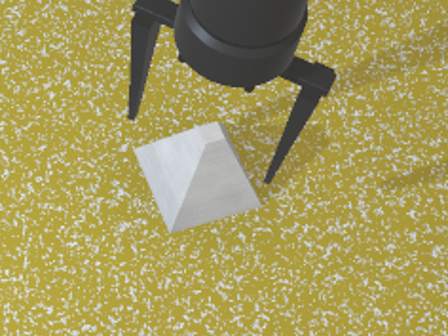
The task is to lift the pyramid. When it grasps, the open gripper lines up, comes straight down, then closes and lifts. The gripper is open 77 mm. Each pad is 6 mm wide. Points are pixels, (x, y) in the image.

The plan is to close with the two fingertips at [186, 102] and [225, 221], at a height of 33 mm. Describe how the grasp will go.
It's held firmly, and lifts cleanly.
